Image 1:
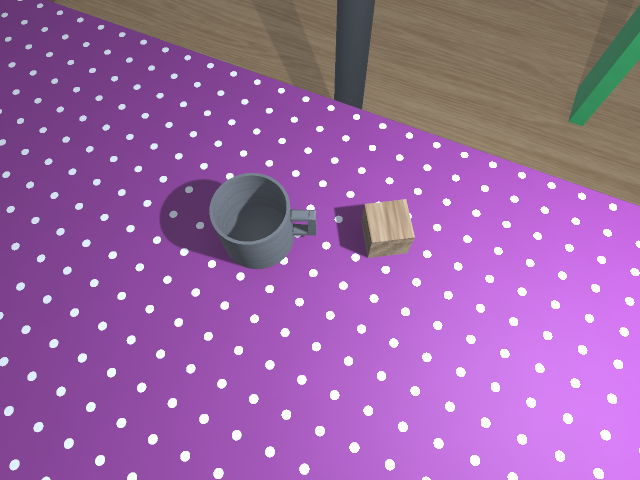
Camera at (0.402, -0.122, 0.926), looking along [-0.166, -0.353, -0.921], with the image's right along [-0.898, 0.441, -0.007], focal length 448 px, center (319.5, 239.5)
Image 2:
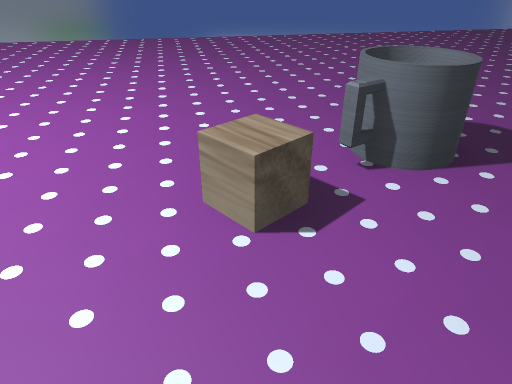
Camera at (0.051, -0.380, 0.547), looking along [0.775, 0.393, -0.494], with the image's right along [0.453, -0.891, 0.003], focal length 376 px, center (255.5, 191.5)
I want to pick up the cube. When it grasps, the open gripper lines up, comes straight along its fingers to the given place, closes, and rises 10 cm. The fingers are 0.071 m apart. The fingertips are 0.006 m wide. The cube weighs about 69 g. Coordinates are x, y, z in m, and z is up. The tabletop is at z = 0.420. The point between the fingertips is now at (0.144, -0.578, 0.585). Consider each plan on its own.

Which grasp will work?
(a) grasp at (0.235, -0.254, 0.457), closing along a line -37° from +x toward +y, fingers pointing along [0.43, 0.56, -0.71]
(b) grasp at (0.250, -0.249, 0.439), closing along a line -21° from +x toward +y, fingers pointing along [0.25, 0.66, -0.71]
(b)
